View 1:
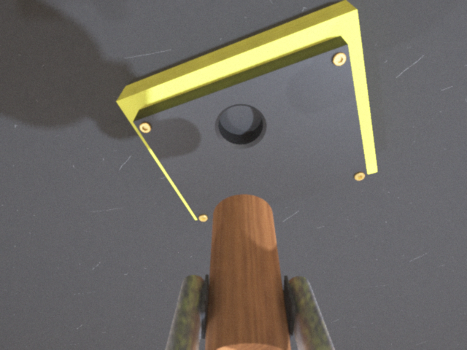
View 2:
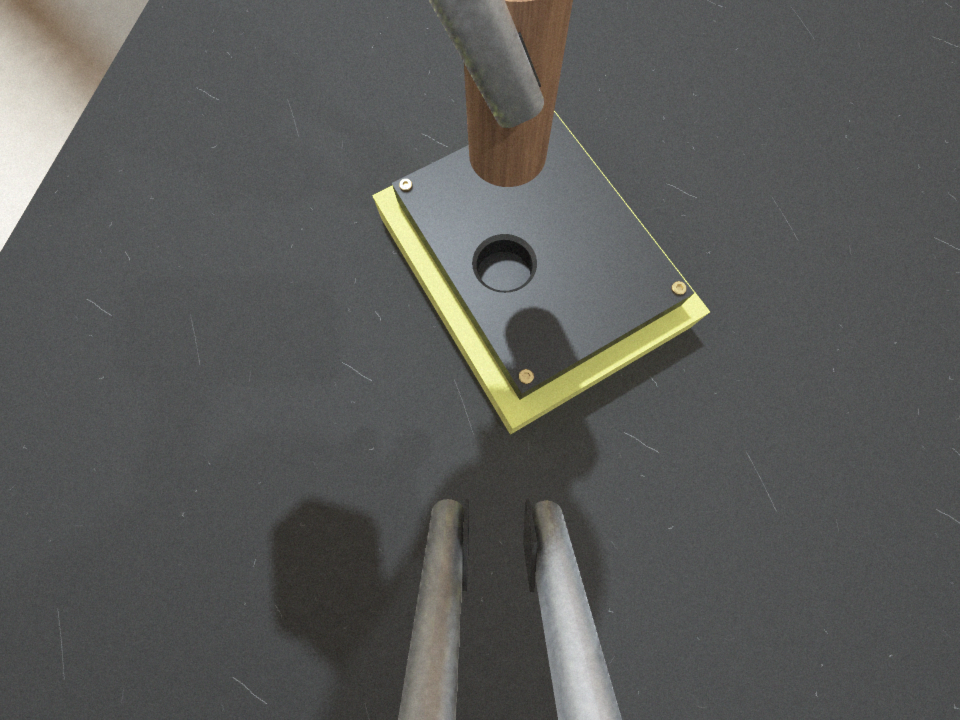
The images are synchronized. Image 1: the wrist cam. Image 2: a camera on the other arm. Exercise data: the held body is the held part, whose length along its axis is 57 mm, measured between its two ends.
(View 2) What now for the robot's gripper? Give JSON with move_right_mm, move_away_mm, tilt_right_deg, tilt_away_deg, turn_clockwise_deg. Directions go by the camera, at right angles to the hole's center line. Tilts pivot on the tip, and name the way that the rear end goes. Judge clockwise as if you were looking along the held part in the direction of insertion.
{"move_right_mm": 1.7, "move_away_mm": 0.4, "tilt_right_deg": 0, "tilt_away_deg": -1, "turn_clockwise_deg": 0}
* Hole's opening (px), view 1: (240, 127)
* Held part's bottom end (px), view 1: (242, 216)
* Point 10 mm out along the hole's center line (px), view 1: (240, 136)
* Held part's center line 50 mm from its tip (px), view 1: (247, 337)
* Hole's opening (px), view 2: (504, 262)
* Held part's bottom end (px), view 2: (507, 154)
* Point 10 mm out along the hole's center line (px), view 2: (505, 252)
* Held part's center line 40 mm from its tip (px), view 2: (514, 36)
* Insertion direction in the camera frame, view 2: [0.01, 0.27, 0.96]
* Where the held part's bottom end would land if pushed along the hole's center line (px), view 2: (501, 263)
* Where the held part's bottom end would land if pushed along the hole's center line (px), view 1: (240, 125)
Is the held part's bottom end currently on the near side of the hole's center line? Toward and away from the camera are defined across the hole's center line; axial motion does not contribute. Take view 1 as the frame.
Yes
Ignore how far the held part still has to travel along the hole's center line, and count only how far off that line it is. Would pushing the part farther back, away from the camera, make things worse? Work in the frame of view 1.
No
